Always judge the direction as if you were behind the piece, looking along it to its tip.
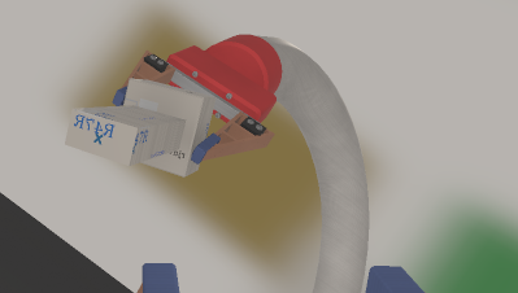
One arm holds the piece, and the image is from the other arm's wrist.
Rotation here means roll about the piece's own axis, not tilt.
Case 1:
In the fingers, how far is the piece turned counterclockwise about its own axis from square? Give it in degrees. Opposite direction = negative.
-19

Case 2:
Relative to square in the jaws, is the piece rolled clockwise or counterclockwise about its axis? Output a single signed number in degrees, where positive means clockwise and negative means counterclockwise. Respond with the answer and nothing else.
19
